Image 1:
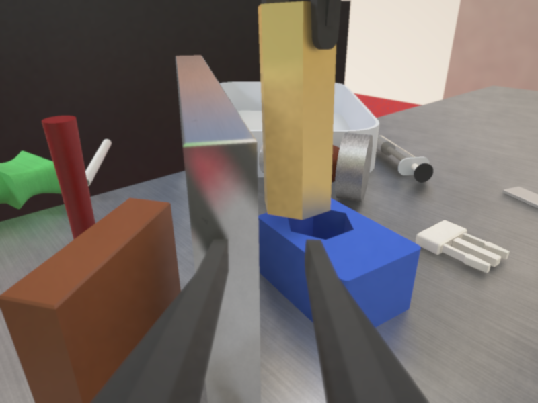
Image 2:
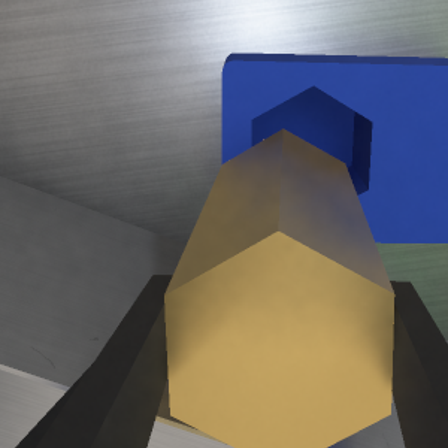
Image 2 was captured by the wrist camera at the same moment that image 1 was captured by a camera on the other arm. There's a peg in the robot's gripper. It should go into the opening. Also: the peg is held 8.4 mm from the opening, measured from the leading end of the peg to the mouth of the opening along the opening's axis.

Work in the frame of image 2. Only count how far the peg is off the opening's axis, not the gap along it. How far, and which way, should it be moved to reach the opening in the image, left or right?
7.0 mm right
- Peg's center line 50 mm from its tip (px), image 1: (296, 94)
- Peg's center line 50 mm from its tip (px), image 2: (282, 268)
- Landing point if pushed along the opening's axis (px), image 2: (282, 190)
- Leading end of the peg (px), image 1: (296, 205)
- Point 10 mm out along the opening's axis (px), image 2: (314, 163)
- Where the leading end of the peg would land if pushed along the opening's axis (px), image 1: (296, 220)
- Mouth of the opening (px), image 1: (319, 221)

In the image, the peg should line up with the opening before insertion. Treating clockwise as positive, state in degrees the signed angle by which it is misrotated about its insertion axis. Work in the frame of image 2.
-2°

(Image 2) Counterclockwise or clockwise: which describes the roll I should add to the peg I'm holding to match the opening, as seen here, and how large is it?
Clockwise, 2°.

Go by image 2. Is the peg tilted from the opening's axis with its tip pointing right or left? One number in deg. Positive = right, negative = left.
3

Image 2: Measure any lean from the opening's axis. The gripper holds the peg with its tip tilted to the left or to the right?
The tip is tilted to the right.
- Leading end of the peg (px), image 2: (284, 198)

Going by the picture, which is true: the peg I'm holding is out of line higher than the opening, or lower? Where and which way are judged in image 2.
lower
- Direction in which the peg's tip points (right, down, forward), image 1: [0.03, 0.92, 0.38]
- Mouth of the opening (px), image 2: (311, 155)

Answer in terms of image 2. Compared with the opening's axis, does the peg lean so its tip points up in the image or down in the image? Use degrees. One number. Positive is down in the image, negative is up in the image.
0
